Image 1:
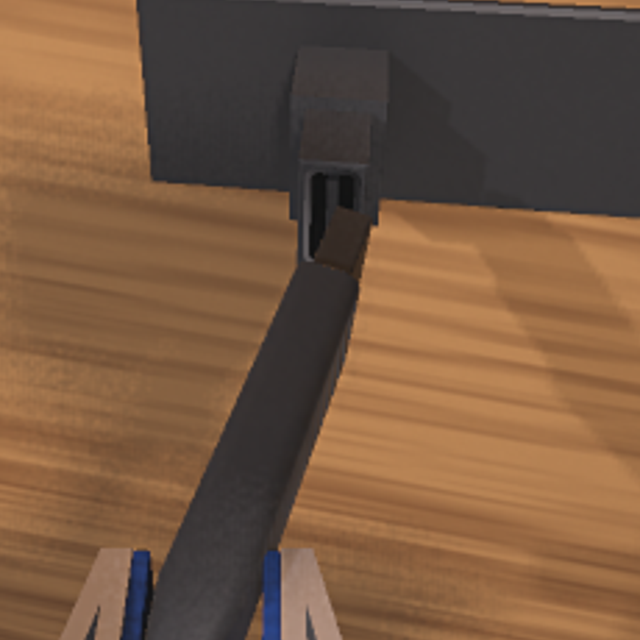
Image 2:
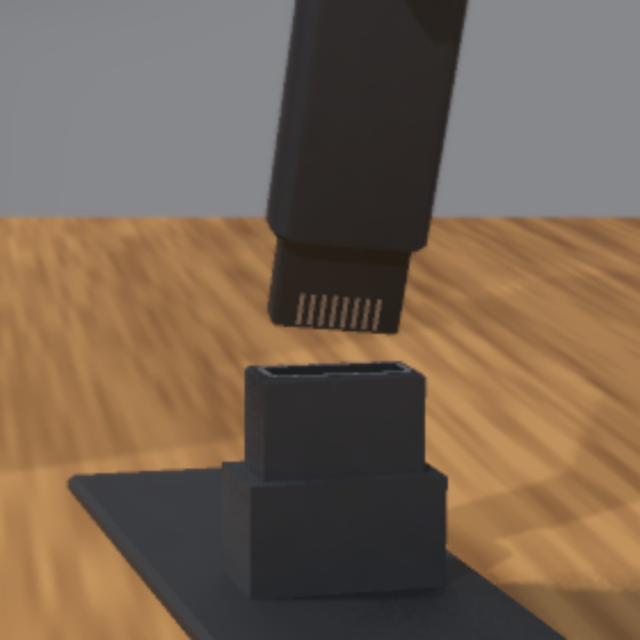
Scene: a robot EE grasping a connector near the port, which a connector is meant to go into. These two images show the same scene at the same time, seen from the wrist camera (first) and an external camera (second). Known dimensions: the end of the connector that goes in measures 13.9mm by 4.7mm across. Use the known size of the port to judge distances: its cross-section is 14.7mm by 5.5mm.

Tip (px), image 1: (347, 248)
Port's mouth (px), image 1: (331, 218)
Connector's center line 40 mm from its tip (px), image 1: (221, 564)
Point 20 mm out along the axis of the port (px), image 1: (320, 343)
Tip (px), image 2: (332, 322)
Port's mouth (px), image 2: (334, 369)
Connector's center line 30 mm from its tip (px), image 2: (373, 52)
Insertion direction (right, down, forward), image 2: [-0.02, 0.97, 0.25]
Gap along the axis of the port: 4.7 mm
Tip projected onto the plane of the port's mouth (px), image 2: (331, 365)
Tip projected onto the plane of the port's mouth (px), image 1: (349, 222)
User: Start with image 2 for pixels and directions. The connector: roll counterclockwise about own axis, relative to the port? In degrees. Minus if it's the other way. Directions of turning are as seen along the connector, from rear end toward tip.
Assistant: -6
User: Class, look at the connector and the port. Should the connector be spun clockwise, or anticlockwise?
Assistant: anticlockwise
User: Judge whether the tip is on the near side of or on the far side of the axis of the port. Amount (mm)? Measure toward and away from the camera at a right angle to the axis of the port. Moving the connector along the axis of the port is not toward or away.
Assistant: Far side, 2.4 mm
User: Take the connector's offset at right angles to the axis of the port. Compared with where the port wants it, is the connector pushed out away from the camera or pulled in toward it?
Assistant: Pushed out
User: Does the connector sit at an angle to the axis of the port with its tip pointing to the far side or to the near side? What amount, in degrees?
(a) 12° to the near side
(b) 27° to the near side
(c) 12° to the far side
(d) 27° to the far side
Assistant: c
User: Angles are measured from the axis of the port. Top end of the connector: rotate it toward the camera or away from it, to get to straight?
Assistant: Away
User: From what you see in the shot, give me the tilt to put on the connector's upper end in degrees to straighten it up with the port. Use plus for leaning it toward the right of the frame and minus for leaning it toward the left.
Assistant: -8°
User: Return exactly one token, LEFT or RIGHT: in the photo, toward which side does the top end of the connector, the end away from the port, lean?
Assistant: RIGHT
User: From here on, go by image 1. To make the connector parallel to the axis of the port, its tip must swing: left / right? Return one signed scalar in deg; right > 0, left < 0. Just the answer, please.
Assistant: -14
